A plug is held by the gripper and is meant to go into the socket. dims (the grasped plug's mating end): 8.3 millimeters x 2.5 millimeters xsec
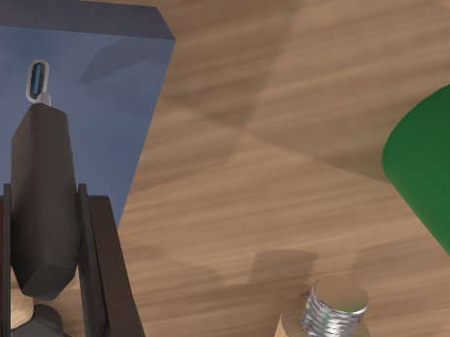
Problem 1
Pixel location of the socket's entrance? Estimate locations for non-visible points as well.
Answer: (37, 81)
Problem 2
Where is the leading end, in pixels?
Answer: (37, 107)
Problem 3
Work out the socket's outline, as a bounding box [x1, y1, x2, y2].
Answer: [29, 62, 45, 99]
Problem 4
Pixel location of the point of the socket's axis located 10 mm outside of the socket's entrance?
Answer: (39, 106)
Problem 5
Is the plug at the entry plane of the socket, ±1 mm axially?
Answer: no
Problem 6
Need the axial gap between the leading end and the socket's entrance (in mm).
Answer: 6
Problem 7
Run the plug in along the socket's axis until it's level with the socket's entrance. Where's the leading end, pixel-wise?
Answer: (36, 92)
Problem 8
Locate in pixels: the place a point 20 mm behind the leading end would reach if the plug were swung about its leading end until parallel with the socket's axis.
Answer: (43, 167)
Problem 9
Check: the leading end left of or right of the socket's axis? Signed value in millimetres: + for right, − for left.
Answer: 0
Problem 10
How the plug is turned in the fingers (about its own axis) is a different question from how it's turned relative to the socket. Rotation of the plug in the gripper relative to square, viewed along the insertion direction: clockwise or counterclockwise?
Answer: Clockwise
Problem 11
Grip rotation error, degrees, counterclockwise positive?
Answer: -25°
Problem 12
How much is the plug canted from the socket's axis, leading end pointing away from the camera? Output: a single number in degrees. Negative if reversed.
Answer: -3
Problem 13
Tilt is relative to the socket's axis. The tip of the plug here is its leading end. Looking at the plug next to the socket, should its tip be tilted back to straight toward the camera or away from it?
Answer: Its tip should be tilted back away from the camera.
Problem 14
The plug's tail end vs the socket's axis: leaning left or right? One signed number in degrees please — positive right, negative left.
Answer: -1
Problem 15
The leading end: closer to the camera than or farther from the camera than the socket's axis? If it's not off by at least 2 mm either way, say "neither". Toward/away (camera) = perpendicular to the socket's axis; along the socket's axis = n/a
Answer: farther
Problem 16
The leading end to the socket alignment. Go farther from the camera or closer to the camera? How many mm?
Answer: 3 mm closer
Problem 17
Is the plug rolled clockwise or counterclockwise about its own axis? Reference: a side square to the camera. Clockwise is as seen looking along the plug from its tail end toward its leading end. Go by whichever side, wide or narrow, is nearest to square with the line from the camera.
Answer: clockwise
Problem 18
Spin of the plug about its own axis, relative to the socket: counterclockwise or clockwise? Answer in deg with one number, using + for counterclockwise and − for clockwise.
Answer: -20
